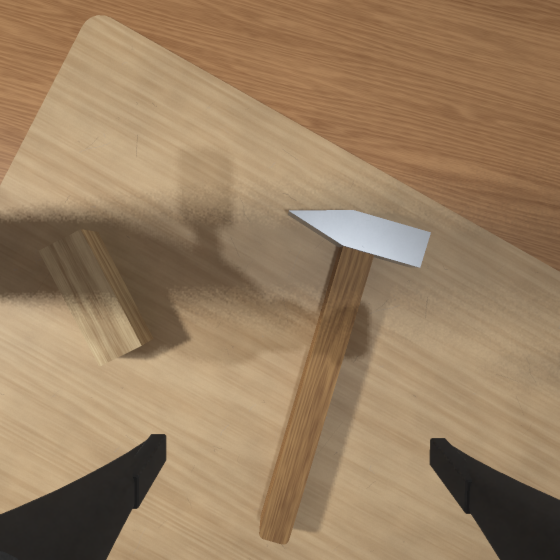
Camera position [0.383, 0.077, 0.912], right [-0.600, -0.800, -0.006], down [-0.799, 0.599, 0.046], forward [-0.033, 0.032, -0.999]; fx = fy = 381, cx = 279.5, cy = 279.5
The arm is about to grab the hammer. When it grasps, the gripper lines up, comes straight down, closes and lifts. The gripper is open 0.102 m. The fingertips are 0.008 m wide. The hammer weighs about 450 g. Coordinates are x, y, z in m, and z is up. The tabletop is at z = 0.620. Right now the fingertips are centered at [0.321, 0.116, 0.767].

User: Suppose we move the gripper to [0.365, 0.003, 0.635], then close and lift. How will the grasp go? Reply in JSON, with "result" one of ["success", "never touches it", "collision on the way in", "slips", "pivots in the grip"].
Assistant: {"result": "collision on the way in"}

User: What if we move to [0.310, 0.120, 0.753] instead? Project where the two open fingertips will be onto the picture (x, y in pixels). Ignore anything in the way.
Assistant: [184, 458] and [424, 462]

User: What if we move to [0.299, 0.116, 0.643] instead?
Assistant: [238, 388] and [381, 390]

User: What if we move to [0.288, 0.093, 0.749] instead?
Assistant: [266, 456] and [501, 459]

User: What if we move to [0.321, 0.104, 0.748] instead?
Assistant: [201, 410] and [435, 414]
